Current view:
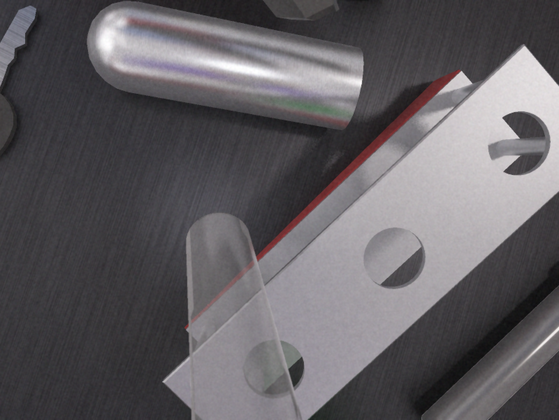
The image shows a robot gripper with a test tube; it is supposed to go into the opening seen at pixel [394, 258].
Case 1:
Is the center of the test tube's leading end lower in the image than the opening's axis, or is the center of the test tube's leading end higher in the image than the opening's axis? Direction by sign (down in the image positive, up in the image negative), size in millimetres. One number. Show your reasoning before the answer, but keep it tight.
Tip at (218, 239), opening at (394, 258)
Gap along the axis ≈ 5.6 mm
Pushed straight in, it lands at (220, 235)
Its miss has a component of 24.1 px up in the image
Scale that way ≈ 4.11 px/mm
Offset = 24.1 / 4.11 = 5.9 mm
Final answer: -5.9
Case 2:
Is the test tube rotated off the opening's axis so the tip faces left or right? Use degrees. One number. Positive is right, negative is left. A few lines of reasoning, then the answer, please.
Tip at (218, 239)
30 mm back along its center line: (231, 322)
If it were straight, that would be at (201, 270)
The difference has a component of 28.2 px right
At about 5.97 px/mm, that's 28.2 / 5.97 = 4.7 mm
Its tail end leans asin(4.7 / 30) = 9° that way, so its tip points left
Final answer: -9
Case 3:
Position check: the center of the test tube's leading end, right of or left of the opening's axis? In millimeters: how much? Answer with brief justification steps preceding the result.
Tip at (218, 239), opening at (394, 258)
Gap along the axis ≈ 5.6 mm
Pushed straight in, it lands at (220, 235)
Its miss has a component of 174.3 px left
Scale that way ≈ 4.15 px/mm
Offset = 174.3 / 4.15 = 42.0 mm
Final answer: Left, 42.0 mm
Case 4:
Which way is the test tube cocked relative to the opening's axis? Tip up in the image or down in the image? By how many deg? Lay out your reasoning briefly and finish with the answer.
Tip at (218, 239)
30 mm back along its center line: (231, 322)
If it were straight, that would be at (201, 270)
The difference has a component of 55.4 px down in the image
At about 5.8 px/mm, that's 55.4 / 5.8 = 9.6 mm
Its tail end leans asin(9.6 / 30) = 19° that way, so its tip points up in the image
Final answer: Up, 19 deg
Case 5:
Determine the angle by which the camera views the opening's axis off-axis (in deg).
19 deg
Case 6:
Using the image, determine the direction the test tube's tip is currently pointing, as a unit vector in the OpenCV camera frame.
[-0.19, -0.42, 0.89]
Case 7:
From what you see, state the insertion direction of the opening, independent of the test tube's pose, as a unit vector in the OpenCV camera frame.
[-0.03, -0.11, 0.99]
